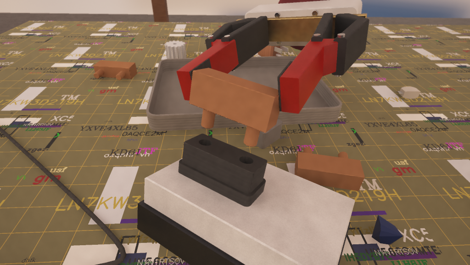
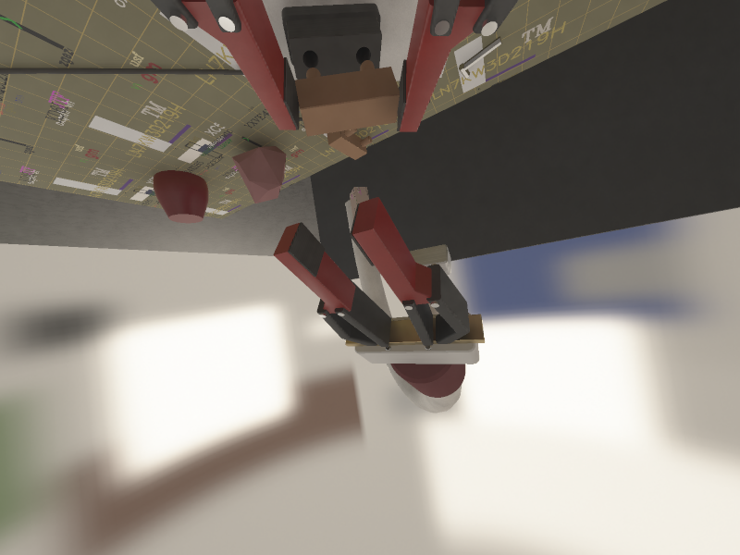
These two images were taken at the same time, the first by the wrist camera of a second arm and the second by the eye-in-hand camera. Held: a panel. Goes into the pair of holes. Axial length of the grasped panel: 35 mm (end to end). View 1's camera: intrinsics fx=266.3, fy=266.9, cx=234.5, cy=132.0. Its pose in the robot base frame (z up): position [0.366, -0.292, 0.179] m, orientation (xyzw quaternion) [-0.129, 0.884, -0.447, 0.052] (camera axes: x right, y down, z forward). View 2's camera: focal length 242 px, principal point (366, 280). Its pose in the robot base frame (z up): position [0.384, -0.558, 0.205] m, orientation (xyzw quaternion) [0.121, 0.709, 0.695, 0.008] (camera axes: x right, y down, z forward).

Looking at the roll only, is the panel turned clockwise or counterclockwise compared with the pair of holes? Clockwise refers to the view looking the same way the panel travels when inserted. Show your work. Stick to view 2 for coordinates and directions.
Across its leading end, its midline runs from (306, 75) to (373, 66)
Matched to the pair of holes, that would run from (306, 74) to (373, 68)
So it's rolled about 2° counterclockwise
Answer: Counterclockwise

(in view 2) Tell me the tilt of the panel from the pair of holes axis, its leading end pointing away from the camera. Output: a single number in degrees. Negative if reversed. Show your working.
Leading end at (340, 71)
30 mm back along its center line: (349, 109)
If it were straight, that would be at (348, 108)
The difference has a component of 1.0 px away from the camera
At about 1.75 px/mm, that's 1.0 / 1.75 = 0.6 mm
Its rear end leans asin(0.6 / 30) = 1° that way, so its leading end points towards the camera
Answer: -1
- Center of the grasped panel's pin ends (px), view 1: (227, 134)
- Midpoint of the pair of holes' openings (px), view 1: (225, 150)
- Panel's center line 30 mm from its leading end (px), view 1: (236, 89)
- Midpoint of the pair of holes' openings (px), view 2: (337, 57)
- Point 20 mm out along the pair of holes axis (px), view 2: (342, 81)
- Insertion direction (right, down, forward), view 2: [-0.17, -0.94, 0.29]
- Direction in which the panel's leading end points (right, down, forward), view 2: [-0.21, -0.94, 0.27]
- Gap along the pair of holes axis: 11.7 mm
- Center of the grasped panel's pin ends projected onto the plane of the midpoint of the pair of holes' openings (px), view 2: (337, 57)
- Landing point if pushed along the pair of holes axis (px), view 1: (225, 150)
